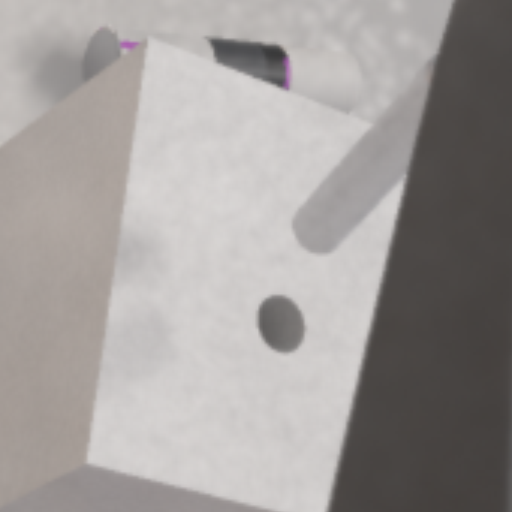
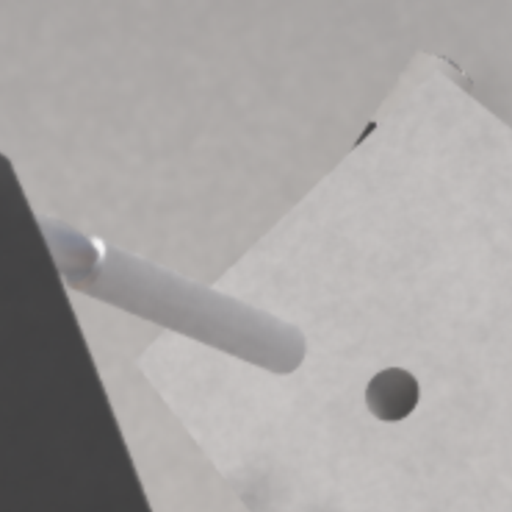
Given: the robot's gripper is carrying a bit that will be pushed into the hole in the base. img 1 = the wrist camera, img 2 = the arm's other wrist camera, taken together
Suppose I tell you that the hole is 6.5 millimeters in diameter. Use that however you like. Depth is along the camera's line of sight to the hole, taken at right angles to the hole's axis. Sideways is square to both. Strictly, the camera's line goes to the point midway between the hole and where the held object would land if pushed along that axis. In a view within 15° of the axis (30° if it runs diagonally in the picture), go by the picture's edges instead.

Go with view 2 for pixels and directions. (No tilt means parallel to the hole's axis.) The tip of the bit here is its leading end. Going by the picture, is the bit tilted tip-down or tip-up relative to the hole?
tip-up
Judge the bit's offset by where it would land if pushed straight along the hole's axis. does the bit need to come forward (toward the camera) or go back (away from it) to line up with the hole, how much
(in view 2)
forward, 5.5 mm
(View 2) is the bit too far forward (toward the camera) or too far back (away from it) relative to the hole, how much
too far back, 5.5 mm
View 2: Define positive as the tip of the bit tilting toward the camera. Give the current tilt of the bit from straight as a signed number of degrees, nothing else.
4
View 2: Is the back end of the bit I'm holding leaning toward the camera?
No.
